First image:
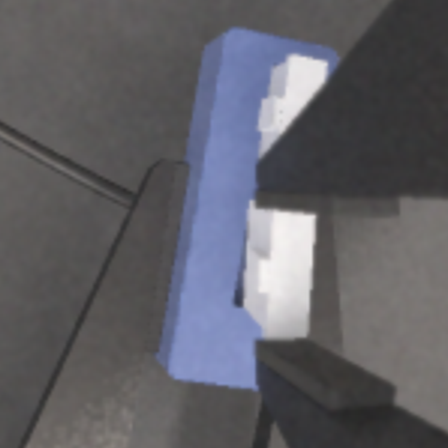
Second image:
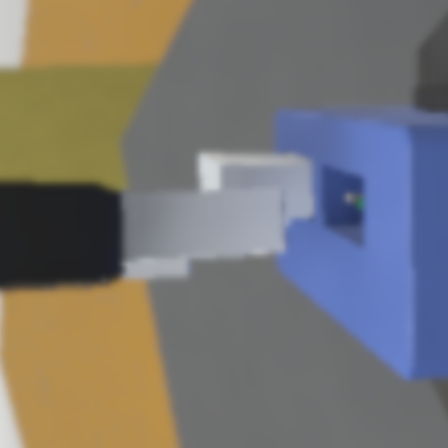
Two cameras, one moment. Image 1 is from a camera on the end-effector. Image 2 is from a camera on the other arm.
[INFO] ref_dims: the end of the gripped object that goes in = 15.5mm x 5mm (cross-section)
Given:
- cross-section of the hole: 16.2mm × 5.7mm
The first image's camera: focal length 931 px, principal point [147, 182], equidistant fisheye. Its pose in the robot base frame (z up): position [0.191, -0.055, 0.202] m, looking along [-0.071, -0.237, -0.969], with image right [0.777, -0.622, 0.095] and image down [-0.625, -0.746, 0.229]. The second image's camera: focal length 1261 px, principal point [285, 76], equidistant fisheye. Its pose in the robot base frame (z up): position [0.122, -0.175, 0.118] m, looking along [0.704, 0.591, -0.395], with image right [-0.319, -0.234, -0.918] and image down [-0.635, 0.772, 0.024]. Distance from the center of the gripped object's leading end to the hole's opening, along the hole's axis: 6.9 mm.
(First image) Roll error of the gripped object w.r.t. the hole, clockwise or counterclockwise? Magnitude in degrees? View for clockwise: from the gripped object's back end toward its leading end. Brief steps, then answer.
Across its leading end, its midline runs from [260, 306] to [266, 199]
Matched to the hole, that would run from [252, 305] to [274, 200]
So it's rolled about 9° counterclockwise
Final answer: 9° counterclockwise
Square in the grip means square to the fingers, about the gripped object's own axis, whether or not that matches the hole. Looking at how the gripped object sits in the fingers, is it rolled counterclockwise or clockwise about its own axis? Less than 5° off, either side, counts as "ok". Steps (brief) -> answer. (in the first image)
Across its leading end, its midline runs from [260, 306] to [266, 199]
Square in the fingers, that would run from [261, 306] to [264, 199]
So it's rolled about 1° clockwise
Final answer: ok
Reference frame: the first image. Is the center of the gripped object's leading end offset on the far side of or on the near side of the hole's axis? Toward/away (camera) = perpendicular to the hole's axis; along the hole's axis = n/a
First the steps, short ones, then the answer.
The first image: leading end at [263, 253], hole at [259, 256]
The second image: leading end at [259, 224], hole at [342, 203]
Let g be the gap along the axis, d the offset away from the first image's camera, and s the offset downward in the first image
s ≈ -0.5 mm
In the first image it looks 0.4 mm out along the axis: 0.28 g + 0.96 d + 0.01 s = 0.4
In the second image it looks 6.9 mm out along the axis: 0.98 g - 0.05 d - 0.21 s = 6.9
Solving: g = 6.9 mm, d = -1.6 mm
Final answer: Near side
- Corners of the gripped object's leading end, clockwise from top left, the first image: [248, 199], [283, 199], [277, 305], [243, 306]
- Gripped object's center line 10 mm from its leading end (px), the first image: [281, 268]
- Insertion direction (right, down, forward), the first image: [-0.15, 0.00, 0.99]
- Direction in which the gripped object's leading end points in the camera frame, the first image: [-0.12, -0.13, 0.98]
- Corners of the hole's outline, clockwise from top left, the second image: [321, 163], [364, 177], [365, 250], [322, 226]
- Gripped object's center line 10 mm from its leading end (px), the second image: [140, 229]
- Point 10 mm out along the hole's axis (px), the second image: [223, 208]
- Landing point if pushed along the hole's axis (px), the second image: [340, 221]
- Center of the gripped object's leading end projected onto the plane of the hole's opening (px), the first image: [250, 249]
